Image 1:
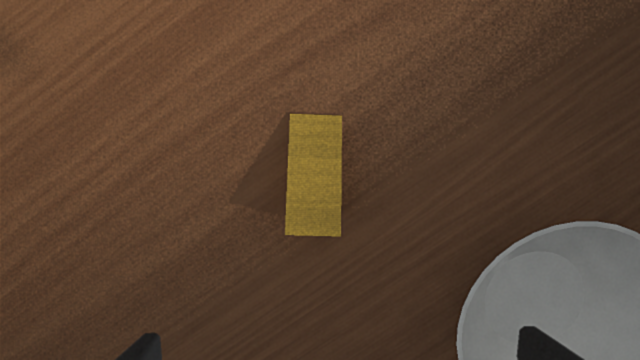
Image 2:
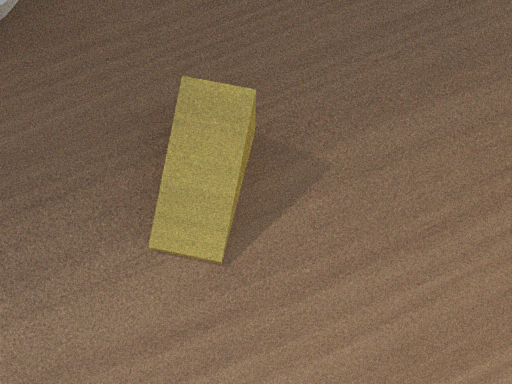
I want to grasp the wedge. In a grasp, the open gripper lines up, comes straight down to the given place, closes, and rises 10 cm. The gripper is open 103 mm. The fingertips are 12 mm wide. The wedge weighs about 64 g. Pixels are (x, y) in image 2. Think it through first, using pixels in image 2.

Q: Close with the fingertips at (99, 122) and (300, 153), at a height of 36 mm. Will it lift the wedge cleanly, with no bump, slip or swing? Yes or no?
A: Way in: clear.
Between the pads: nothing. They close 5 mm short of it.
Answer: No
